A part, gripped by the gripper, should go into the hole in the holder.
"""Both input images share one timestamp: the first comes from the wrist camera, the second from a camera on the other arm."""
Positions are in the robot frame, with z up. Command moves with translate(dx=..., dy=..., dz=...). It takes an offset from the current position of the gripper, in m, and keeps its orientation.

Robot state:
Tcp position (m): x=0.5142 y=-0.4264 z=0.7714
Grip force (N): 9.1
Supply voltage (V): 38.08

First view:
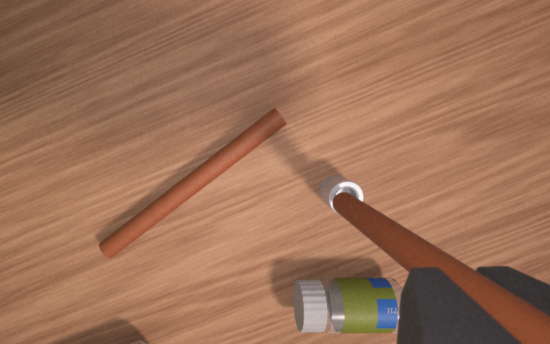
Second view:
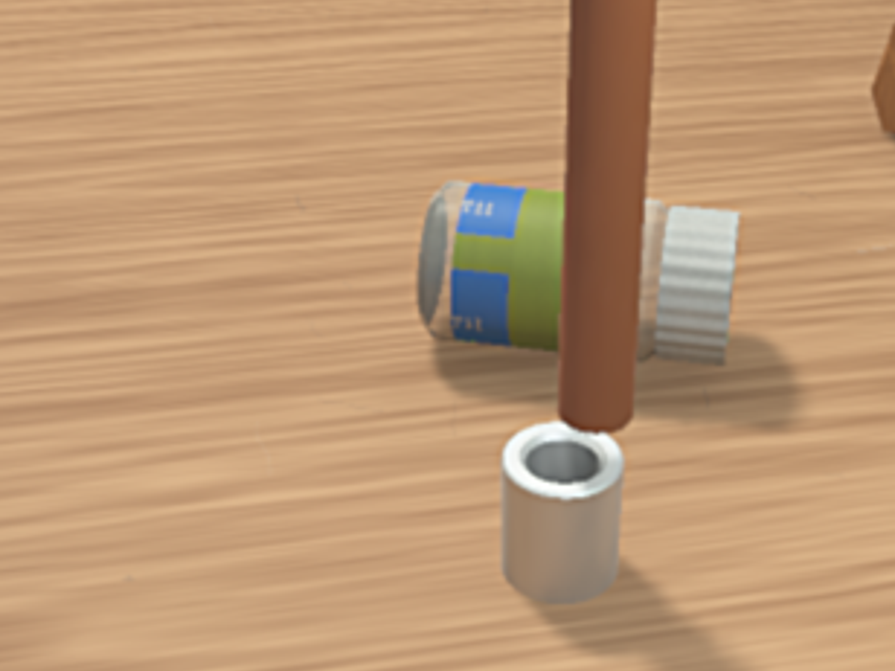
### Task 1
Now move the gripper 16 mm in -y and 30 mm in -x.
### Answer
translate(dx=-0.0300, dy=-0.0160, dz=0.0000)
